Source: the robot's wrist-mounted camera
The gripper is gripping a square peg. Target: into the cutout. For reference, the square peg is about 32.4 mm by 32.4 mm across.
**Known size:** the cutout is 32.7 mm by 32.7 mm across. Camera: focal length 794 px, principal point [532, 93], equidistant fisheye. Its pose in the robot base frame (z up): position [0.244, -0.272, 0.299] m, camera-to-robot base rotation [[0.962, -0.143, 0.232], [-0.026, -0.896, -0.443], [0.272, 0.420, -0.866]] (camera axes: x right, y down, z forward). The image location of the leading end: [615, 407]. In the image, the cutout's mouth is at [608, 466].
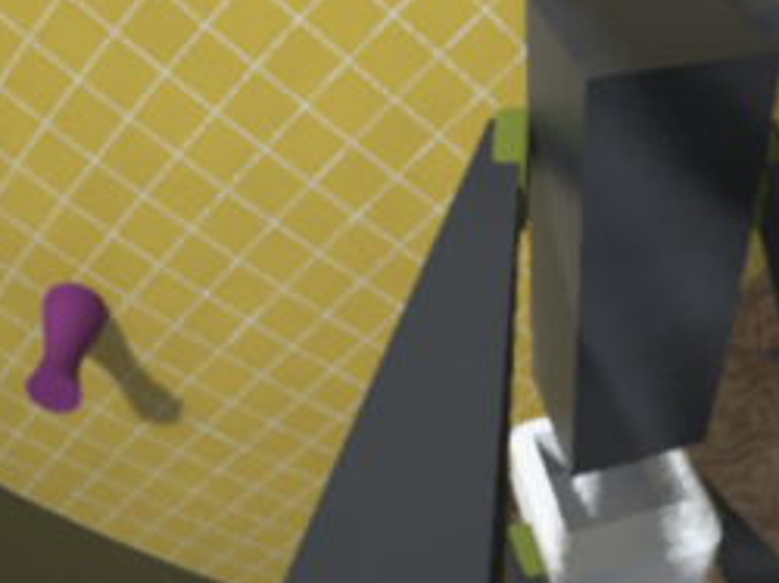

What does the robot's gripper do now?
It's lined up and straight, so slide it straight in.
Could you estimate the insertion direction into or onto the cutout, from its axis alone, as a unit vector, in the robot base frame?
[0.00, -1.00, -0.06]
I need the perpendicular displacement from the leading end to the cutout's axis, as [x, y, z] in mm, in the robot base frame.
[-0.1, 0.0, 0.0]
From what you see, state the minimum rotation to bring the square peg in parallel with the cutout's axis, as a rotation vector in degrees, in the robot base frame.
[0, 0, 0]
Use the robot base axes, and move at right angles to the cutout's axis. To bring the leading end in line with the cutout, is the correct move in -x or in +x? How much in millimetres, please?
0 mm
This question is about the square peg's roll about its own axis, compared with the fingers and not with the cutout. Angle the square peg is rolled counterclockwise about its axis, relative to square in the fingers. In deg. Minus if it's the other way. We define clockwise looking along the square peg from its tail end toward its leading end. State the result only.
17
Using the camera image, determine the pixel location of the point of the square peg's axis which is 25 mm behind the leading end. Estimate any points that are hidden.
[622, 337]
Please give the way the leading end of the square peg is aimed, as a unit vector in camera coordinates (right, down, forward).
[0.01, 0.87, 0.50]
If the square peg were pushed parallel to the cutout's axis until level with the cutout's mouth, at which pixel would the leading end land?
[609, 466]
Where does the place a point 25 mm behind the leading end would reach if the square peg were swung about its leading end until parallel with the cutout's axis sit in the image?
[622, 337]
